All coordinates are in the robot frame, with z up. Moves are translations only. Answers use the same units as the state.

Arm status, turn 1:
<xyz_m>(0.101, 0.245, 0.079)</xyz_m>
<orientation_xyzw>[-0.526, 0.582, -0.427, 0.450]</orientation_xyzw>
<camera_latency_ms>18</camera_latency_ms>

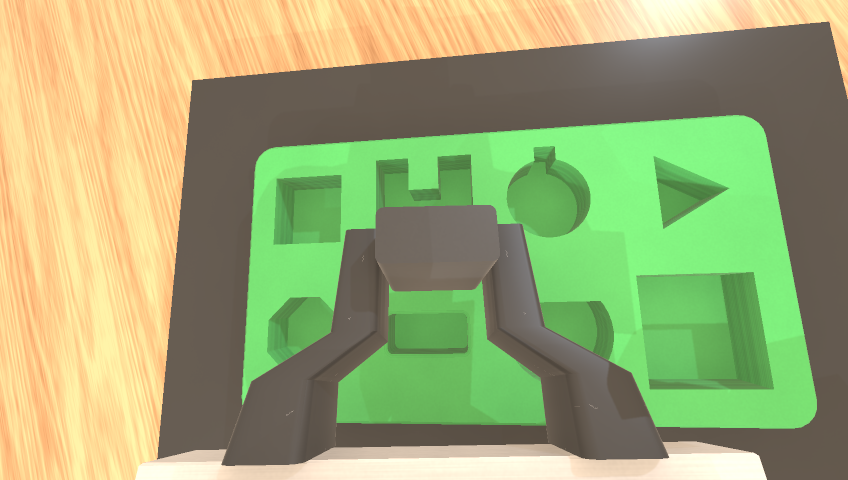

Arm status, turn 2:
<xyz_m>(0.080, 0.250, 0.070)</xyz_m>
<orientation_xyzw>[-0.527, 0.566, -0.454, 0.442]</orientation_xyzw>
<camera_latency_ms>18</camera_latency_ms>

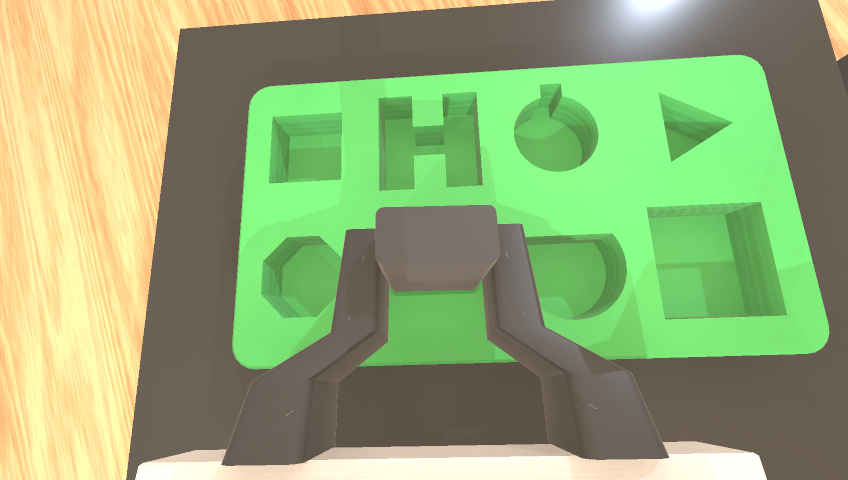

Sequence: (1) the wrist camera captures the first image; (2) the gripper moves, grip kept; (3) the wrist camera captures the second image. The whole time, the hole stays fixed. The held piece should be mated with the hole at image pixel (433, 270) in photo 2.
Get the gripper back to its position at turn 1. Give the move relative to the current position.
(0.021, -0.005, 0.009)
